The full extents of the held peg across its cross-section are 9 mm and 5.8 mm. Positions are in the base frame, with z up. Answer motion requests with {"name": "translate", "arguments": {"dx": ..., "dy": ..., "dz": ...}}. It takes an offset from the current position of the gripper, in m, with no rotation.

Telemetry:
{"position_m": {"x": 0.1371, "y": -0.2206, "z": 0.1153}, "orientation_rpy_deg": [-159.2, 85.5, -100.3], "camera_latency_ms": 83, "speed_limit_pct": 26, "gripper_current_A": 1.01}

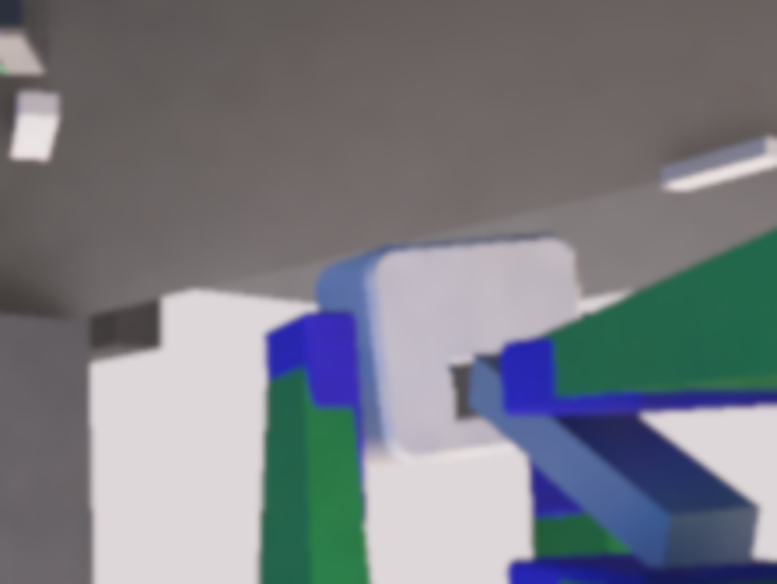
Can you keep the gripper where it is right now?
{"name": "translate", "arguments": {"dx": 0.0000, "dy": 0.0000, "dz": 0.0000}}
